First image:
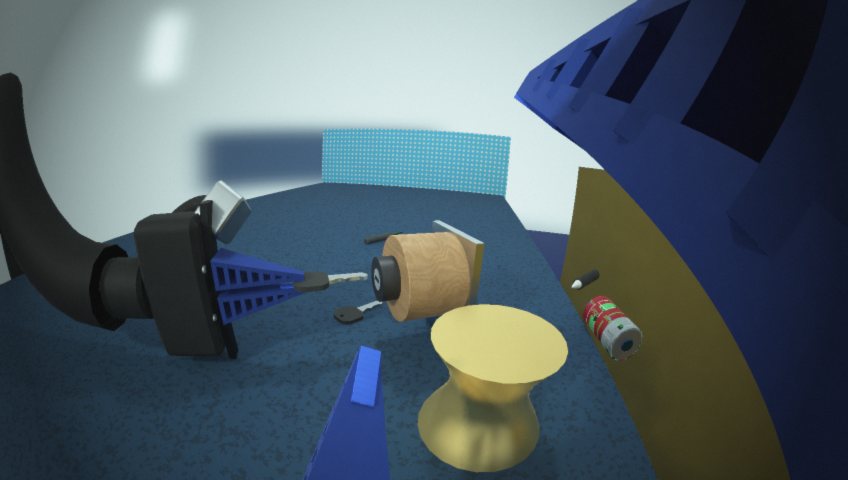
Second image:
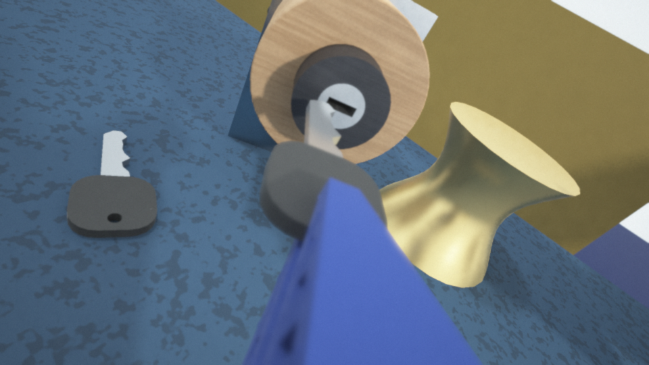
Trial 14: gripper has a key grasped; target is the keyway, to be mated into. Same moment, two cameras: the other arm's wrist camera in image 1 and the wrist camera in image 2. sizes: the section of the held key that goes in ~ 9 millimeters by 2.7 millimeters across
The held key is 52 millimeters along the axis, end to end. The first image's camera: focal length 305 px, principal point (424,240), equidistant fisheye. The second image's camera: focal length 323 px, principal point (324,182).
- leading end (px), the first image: (367,276)
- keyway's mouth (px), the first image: (377,279)
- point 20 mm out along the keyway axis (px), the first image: (348,282)
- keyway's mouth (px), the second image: (340,107)
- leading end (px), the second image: (322,106)
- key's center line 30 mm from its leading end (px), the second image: (324,165)
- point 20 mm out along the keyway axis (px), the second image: (345,140)
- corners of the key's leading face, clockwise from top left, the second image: (320,100), (328,103), (324,111), (316,108)
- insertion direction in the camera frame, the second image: [-0.02, -0.62, 0.79]
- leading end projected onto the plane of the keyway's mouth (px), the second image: (322,98)
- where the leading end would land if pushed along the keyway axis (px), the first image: (374,275)
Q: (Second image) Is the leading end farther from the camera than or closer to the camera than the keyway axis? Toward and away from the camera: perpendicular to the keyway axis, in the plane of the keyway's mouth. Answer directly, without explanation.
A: closer
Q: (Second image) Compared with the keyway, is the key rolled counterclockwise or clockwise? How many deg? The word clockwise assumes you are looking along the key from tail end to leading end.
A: clockwise, 1°
